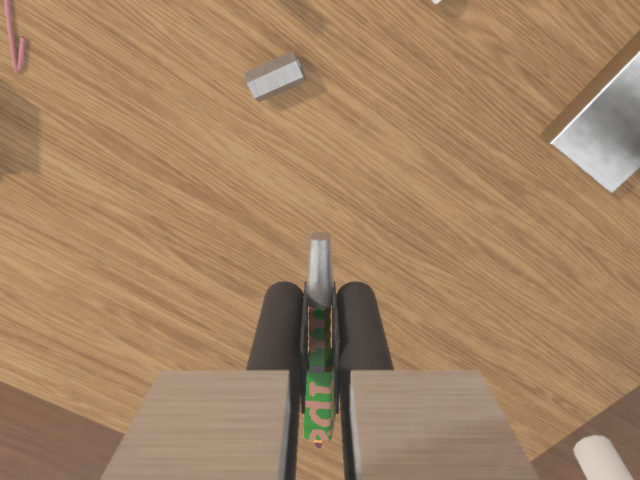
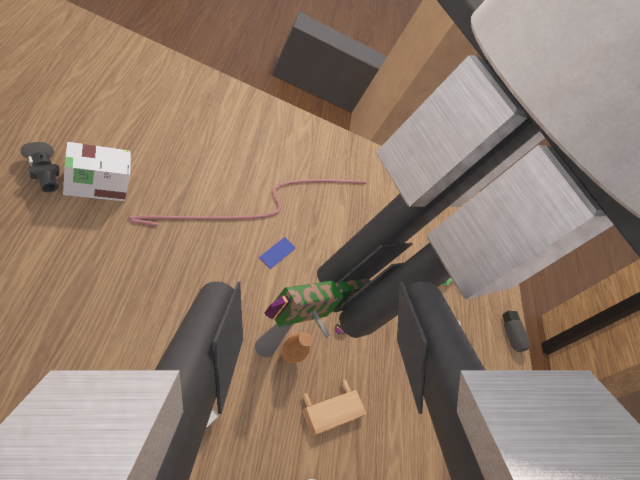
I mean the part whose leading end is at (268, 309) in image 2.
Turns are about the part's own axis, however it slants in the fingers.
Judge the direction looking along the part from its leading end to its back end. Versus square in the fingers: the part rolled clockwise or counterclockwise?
counterclockwise

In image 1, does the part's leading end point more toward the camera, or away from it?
away

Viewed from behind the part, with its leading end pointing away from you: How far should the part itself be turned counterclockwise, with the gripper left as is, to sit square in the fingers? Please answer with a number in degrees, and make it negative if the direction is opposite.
8

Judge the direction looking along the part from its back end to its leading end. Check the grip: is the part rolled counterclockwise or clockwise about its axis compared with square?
clockwise

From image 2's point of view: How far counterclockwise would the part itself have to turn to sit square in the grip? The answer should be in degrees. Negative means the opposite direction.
-8
